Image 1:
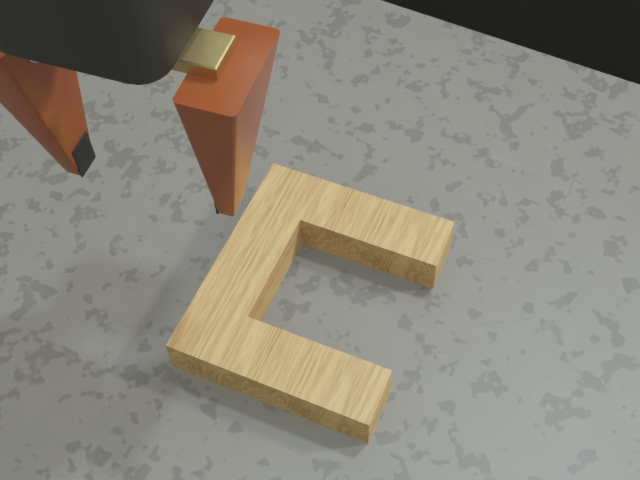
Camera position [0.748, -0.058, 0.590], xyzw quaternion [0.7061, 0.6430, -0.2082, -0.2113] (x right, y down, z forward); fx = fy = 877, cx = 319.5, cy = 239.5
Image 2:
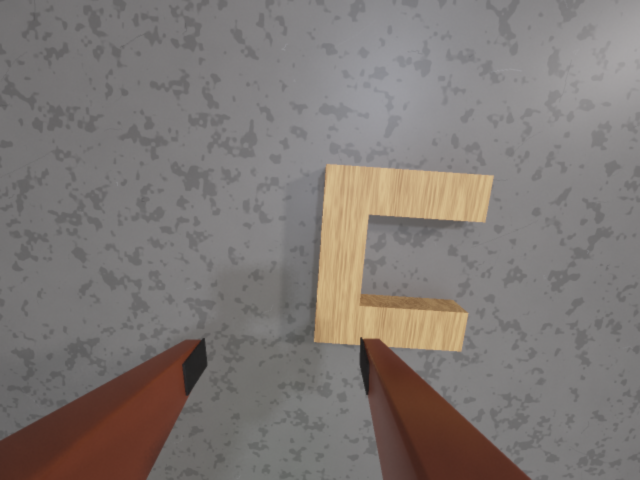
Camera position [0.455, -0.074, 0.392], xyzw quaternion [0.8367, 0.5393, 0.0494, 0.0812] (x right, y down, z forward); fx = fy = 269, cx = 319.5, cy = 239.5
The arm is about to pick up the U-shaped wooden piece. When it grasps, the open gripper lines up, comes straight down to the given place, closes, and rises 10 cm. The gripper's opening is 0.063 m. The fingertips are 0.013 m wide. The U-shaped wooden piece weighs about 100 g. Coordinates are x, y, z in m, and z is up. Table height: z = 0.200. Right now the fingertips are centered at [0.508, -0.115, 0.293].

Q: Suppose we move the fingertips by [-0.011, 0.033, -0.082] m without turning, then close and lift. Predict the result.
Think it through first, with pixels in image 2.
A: Open fingertips: [290, 250] and [380, 249]
Their height above the table: 0.011 m
Way in: clear.
The fingers overlap it by 0.011 m from their tips.
Width at the pads: 0.029 m
Once gripped, the pads press on it head-on.
Weight: about 100 g
Center of mass: [381, 258], 0.030 m horizontally from the middle of where it's gripped
The pads can hold that.
Answer: It's held firmly, and lifts cleanly.

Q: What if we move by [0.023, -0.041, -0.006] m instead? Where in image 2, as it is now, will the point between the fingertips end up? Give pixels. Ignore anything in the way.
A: [226, 418]

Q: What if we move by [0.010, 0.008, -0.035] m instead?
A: [312, 322]

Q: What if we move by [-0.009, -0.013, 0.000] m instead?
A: [243, 344]
